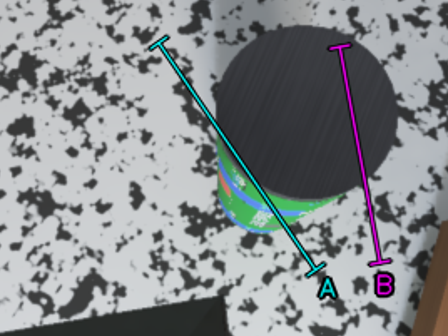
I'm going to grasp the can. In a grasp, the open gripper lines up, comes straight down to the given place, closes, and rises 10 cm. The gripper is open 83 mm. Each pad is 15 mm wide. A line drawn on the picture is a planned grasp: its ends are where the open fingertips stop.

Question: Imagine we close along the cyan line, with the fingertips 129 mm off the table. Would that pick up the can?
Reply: No
